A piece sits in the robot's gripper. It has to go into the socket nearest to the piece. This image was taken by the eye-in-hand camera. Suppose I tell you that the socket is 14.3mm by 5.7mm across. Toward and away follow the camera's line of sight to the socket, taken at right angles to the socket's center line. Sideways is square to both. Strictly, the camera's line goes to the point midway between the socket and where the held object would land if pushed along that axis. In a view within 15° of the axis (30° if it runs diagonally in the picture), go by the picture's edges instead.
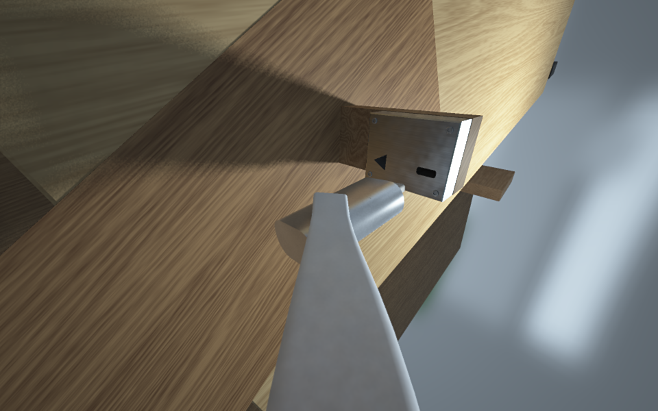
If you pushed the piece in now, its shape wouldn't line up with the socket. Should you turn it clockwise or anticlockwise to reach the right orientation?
Turn it clockwise.
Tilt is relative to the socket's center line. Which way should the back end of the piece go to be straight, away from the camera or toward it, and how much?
Toward the camera, 6 degrees.
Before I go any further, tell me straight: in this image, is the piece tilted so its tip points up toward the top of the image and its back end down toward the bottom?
Yes
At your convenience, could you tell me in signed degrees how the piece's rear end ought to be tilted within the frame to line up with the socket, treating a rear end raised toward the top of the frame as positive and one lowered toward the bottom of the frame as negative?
+2°
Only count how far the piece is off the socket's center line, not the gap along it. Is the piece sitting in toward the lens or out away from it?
out
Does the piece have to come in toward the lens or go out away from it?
in
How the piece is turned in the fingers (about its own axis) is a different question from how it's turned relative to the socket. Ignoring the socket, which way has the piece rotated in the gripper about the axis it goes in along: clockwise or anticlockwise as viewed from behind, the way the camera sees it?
anticlockwise
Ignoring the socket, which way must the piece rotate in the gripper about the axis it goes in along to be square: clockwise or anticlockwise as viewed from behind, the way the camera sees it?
clockwise
